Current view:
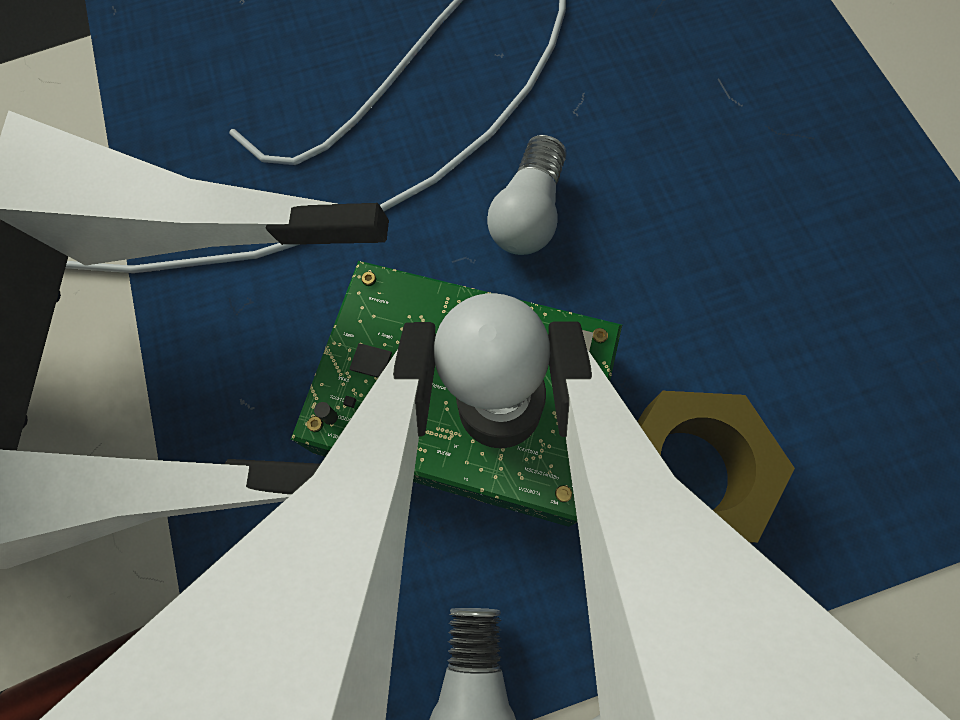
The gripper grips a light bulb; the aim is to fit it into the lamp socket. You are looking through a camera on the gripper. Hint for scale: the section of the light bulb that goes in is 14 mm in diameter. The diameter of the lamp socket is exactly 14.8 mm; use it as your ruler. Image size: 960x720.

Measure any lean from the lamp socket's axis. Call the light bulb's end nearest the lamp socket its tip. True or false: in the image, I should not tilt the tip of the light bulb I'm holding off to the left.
False
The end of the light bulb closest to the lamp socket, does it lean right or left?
It leans right.
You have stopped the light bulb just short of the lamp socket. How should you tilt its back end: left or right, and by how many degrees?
Right, 4°
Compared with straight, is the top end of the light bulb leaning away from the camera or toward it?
Toward
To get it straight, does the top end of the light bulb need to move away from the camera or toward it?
Away
